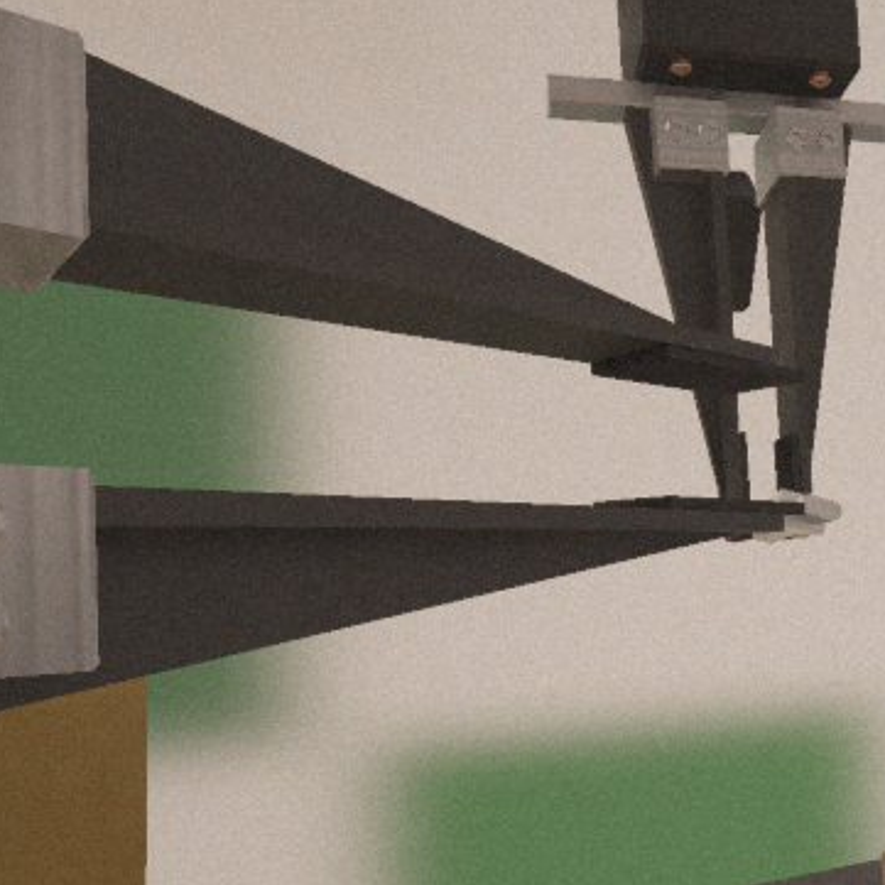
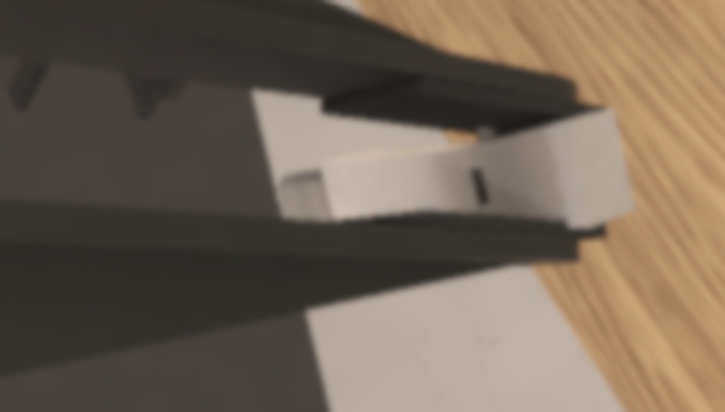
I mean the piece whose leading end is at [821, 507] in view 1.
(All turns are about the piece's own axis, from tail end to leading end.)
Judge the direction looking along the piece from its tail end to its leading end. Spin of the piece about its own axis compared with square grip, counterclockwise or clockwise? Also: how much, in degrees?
Counterclockwise, 17°
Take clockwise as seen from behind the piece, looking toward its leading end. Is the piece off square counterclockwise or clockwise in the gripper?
Counterclockwise
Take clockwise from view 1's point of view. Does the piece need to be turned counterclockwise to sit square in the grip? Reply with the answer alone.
Yes
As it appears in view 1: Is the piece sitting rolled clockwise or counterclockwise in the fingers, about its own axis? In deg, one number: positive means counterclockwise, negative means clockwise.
-17
